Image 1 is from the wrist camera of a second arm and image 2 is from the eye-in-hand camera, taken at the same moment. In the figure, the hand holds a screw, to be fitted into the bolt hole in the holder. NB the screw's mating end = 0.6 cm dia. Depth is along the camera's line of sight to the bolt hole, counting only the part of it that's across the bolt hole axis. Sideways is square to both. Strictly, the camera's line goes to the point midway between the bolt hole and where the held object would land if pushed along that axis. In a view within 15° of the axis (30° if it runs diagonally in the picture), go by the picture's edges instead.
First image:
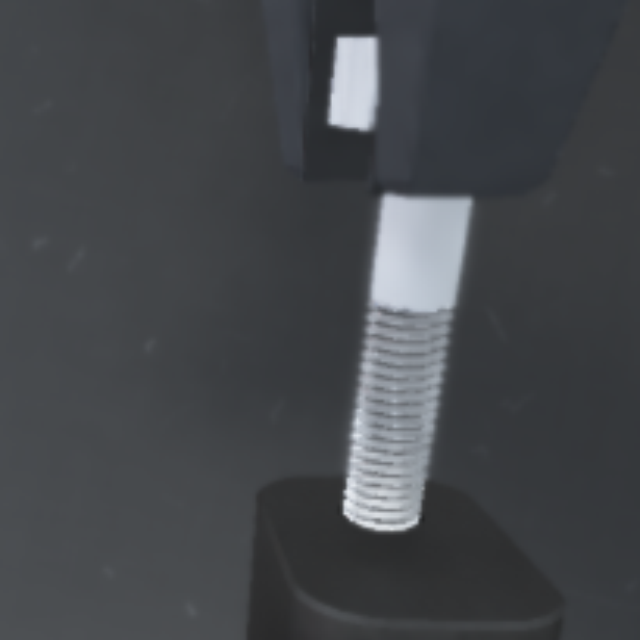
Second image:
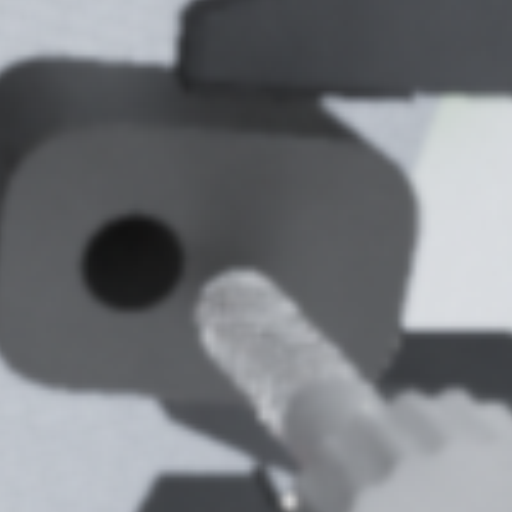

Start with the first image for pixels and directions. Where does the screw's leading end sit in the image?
[380, 515]

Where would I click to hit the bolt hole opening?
[380, 513]

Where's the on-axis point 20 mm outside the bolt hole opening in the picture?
[407, 283]

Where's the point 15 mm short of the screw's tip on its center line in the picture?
[407, 333]

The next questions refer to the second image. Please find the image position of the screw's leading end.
[236, 312]

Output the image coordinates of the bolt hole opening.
[132, 263]

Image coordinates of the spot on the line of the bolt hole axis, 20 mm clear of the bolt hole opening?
[199, 379]

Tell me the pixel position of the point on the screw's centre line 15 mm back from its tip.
[314, 403]

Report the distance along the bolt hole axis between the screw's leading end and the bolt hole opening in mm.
2.7 mm

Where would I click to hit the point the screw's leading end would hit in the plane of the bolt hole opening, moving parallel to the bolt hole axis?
[226, 298]

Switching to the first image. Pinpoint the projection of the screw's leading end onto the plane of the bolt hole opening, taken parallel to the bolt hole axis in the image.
[376, 546]

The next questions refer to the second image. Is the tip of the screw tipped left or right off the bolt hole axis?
left

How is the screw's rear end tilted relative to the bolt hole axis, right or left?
right

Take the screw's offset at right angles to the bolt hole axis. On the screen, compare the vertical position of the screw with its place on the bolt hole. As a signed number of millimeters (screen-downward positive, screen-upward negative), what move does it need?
-2.6 mm

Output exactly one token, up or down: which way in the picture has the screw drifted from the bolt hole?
down

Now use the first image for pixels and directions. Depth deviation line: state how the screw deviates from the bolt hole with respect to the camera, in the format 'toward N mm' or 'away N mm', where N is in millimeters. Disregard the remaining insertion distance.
toward 7.2 mm

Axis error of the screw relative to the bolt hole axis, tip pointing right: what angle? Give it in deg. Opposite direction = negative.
-1
